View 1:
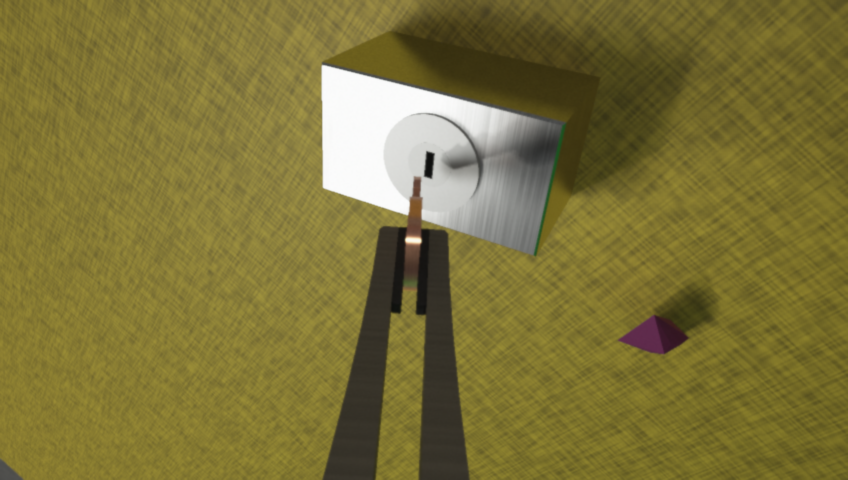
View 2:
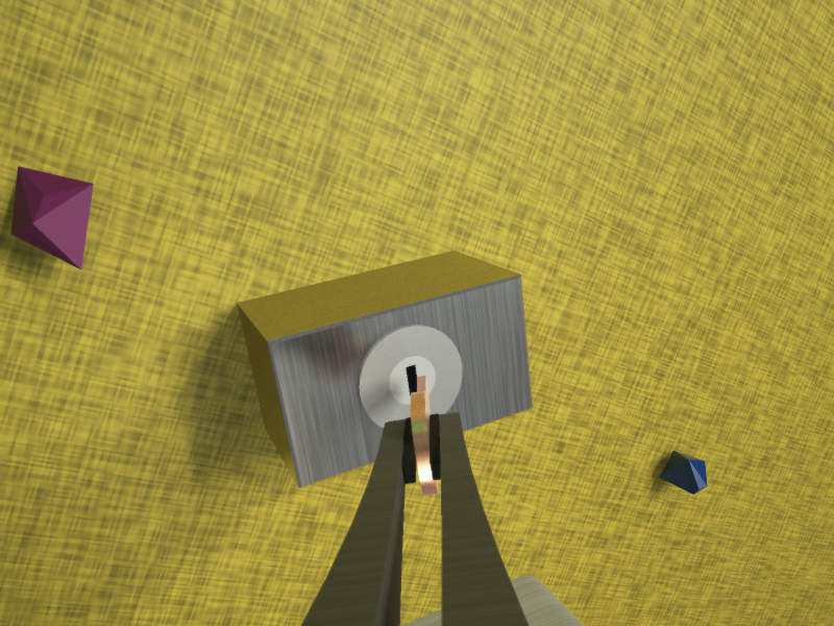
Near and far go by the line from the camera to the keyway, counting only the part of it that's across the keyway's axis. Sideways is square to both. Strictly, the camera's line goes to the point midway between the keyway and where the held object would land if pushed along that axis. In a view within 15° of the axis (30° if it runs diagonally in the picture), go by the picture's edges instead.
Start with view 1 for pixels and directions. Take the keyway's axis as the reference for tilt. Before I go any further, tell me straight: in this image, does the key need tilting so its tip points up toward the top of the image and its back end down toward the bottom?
No

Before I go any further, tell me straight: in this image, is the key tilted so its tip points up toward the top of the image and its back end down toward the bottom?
Yes

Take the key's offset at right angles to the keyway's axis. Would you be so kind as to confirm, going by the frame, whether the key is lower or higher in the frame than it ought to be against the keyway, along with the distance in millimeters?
Lower, 0.9 mm

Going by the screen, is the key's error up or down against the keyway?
The error is down on the screen.

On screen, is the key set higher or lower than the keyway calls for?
lower

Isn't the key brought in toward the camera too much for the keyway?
No

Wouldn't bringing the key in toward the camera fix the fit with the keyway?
Yes

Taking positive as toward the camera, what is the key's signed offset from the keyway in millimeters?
-1.0 mm

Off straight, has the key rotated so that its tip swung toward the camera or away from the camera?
Away from the camera

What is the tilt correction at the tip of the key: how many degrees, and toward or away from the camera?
14° toward the camera

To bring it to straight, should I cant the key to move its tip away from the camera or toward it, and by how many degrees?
Tip toward the camera, 14°
